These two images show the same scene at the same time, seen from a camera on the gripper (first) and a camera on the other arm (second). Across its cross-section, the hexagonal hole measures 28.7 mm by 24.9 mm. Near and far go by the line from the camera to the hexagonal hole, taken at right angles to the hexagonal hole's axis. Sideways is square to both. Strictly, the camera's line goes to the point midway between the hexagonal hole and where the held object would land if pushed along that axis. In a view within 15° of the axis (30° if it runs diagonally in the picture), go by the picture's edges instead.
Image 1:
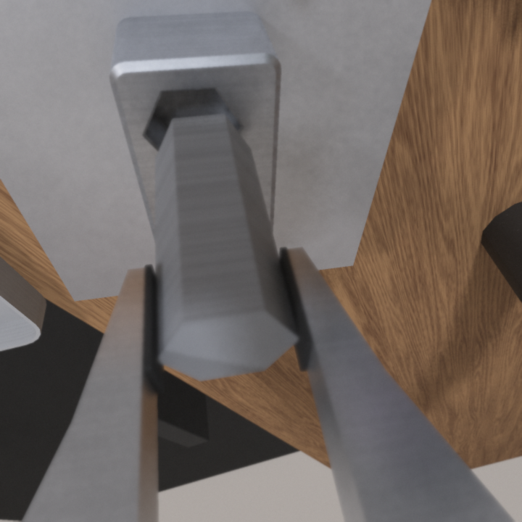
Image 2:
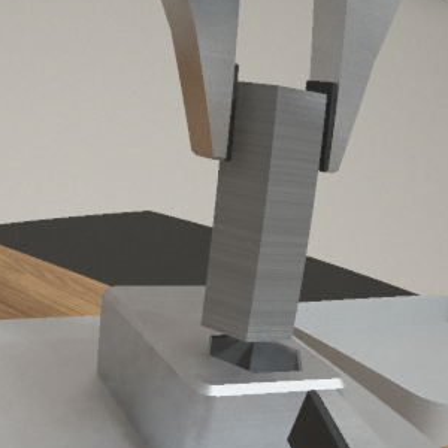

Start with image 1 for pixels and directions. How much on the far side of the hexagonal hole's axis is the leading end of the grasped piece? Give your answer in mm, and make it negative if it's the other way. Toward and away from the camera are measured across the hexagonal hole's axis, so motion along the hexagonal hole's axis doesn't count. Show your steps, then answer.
Image 1: tip at (203, 153), hexagonal hole at (193, 131)
Image 2: tip at (246, 324), hexagonal hole at (255, 352)
Let g be the gap along the axis, d the offset away from image 1's camera, and s the offset to the right in image 1
s ≈ 2.1 mm
In image 1 it looks 6.6 mm out along the axis: 0.54 g + 0.84 d - 0.01 s = 6.6
In image 2 it looks 7.1 mm out along the axis: 0.94 g + 0.29 d - 0.19 s = 7.1
Solving: g = 6.9 mm, d = 3.4 mm
=> +3.4
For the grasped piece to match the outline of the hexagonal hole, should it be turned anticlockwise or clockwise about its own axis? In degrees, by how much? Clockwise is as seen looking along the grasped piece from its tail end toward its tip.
Clockwise, 1°
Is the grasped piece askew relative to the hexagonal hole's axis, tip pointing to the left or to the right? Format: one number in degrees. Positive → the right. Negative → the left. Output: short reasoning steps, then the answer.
Tip at (203, 153)
50 mm back along its center line: (221, 290)
If it were straight, that would be at (221, 290)
The difference has a component of 0.0 px to the right
At about 4.6 px/mm, that's 0.0 / 4.6 = 0.0 mm
Its tail end leans asin(0.0 / 50) = 0° that way
=> 0
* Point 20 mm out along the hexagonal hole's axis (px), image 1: (198, 172)
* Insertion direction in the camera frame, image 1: [-0.17, -0.76, 0.63]
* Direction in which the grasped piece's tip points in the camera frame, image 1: [-0.17, -0.76, 0.63]
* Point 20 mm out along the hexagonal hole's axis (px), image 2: (266, 282)
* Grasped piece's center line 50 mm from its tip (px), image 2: (270, 142)
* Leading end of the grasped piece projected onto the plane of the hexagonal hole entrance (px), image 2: (242, 347)
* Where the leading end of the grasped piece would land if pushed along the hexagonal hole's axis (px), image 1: (201, 140)
